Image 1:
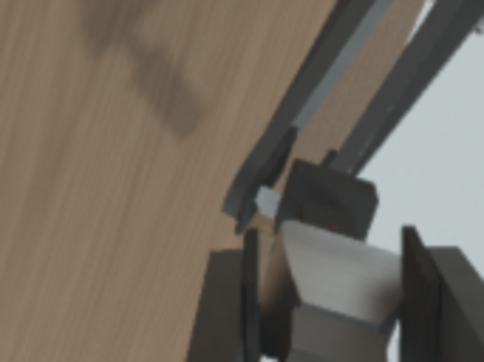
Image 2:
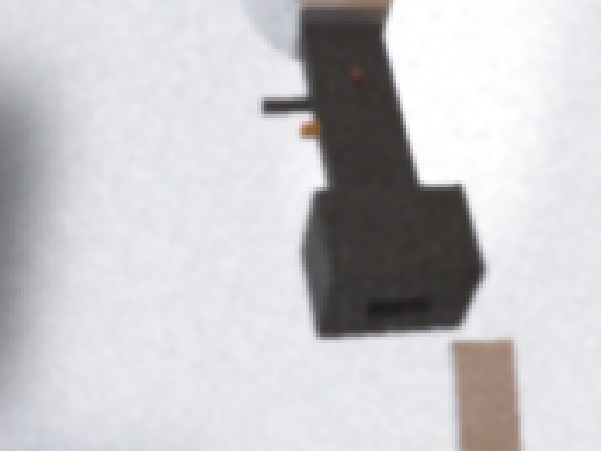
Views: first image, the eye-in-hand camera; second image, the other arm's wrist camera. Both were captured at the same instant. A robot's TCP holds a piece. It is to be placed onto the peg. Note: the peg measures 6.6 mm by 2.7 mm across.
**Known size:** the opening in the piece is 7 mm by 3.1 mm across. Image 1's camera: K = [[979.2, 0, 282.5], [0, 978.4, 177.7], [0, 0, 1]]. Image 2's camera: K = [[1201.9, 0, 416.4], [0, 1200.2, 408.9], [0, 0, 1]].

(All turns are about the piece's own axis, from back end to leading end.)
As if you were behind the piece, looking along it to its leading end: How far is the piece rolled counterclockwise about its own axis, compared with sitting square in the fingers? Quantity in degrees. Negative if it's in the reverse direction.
-18
